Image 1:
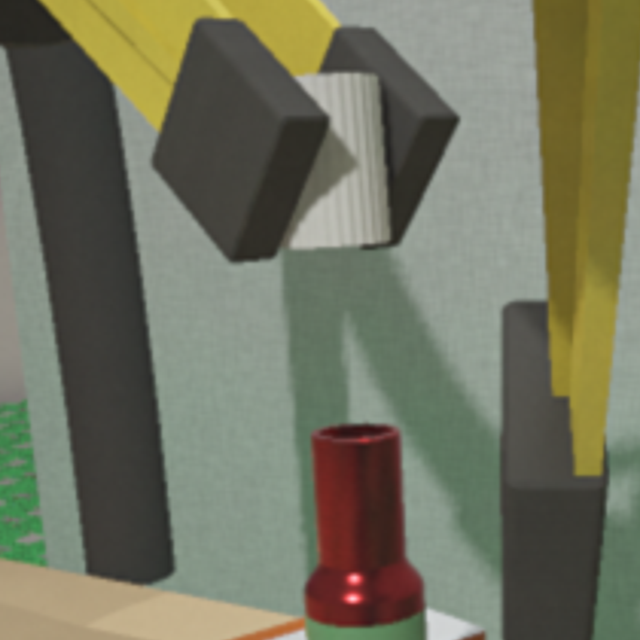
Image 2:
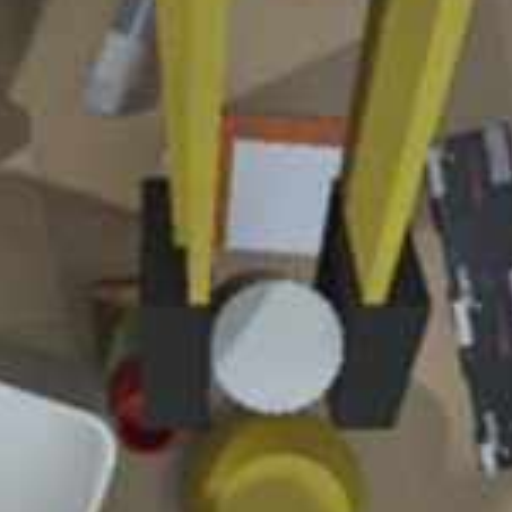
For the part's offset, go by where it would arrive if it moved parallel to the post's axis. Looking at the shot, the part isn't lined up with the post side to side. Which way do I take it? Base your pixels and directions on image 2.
Left

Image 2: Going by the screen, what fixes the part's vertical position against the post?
Bring it lower

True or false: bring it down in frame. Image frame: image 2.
True
